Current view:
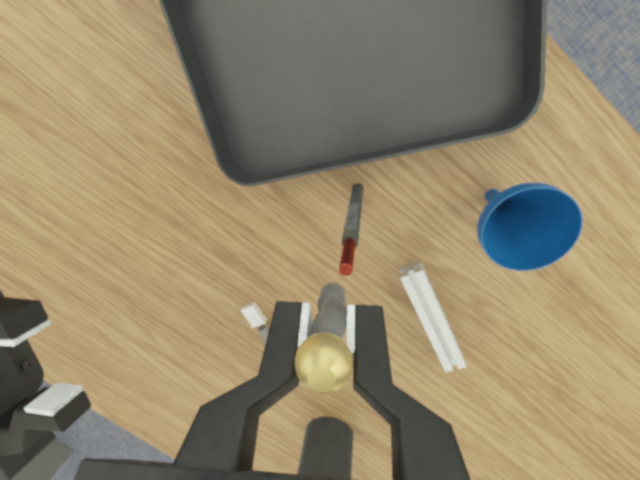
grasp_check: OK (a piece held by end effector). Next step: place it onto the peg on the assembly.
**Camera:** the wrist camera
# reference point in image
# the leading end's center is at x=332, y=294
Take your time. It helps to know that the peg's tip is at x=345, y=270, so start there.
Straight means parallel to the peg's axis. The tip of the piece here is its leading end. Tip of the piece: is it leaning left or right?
Left.
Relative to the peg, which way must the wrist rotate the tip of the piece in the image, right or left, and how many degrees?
Right, 2 degrees
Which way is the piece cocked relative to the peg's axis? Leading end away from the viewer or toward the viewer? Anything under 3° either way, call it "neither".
Away
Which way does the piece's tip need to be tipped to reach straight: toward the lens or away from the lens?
Toward the lens, by 14°.
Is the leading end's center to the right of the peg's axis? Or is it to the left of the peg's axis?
Left
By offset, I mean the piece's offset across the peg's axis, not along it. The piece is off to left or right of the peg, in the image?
Left
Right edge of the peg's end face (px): x=351, y=271
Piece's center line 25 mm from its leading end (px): x=329, y=320
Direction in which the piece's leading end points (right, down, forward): [0.09, -0.20, 0.98]
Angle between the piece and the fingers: 45°
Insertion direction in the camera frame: [0.14, -0.42, 0.89]
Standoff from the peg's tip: 21 mm
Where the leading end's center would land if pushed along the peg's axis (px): x=337, y=269
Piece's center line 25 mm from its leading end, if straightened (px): x=324, y=335
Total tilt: 14°
